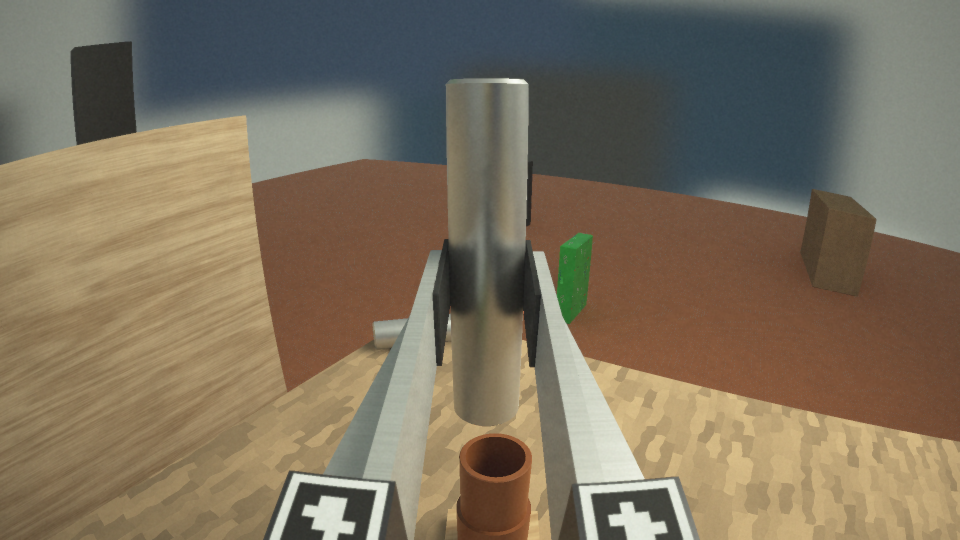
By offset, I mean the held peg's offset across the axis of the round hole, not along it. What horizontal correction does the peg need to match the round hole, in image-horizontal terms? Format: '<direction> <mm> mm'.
right 4.3 mm
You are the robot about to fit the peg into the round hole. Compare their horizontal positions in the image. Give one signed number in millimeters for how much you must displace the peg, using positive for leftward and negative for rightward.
-4.3 mm
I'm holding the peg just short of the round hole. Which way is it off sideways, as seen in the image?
Left.
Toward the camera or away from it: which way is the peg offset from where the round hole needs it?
Toward
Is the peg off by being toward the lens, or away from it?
Toward the lens, 2.7 mm.
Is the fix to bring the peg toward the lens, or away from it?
Away from the lens, 2.7 mm.
